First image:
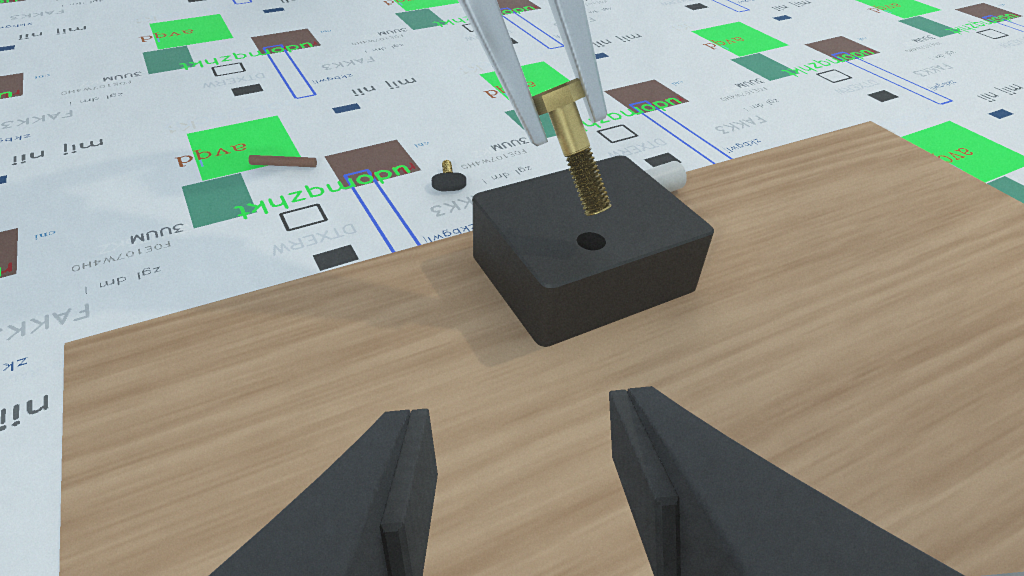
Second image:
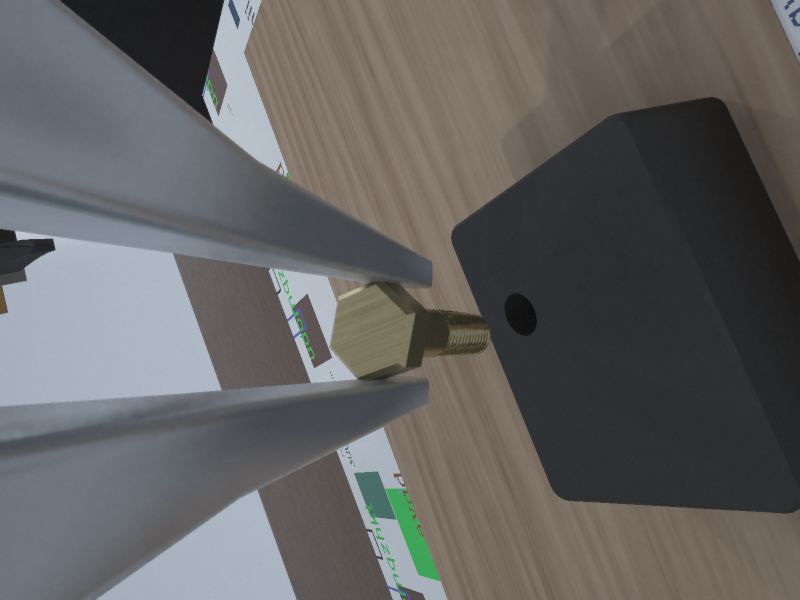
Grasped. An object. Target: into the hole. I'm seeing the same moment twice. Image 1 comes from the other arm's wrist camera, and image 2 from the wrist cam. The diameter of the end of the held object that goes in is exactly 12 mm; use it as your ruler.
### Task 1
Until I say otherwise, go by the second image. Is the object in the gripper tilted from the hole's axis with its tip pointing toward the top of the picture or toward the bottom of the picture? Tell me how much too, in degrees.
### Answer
Down, 9°
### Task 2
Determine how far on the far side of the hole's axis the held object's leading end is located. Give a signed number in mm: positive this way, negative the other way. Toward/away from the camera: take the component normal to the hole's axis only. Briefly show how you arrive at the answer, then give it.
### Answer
The second image: tip at (471, 334), hole at (520, 314)
The first image: tip at (598, 210), hole at (591, 241)
Let g be the gap along the axis, d the offset away from the second image's camera, and s the offset downward in the second image
s ≈ 0.1 mm
In the second image it looks 14.4 mm out along the axis: 0.76 g + 0.65 d = 14.4
In the first image it looks 13.0 mm out along the axis: 0.79 g - 0.48 d + 0.38 s = 13.0
Solving: g = 17.5 mm, d = 1.7 mm
Answer: +1.7
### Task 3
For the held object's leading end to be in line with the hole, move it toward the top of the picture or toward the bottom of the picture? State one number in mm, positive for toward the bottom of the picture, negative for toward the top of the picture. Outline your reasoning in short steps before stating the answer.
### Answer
Tip at (471, 334), hole at (520, 314)
Gap along the axis ≈ 17.4 mm
Pushed straight in, it lands at (516, 316)
Its miss has a component of 0.5 px toward the bottom of the picture
Scale that way ≈ 3.45 px/mm
Offset = 0.5 / 3.45 = 0.1 mm
Answer: -0.1
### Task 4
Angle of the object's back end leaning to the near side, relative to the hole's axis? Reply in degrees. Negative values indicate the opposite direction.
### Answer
+34
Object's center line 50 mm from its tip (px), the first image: (557, 94)
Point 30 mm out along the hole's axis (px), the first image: (599, 183)
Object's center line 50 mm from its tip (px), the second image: (375, 331)
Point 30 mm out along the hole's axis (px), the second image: (438, 346)
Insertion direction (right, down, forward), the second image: [0.83, -0.27, 0.49]
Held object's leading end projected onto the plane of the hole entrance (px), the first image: (593, 243)
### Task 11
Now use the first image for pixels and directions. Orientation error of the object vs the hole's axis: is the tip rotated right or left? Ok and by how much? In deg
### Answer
Right, 28°
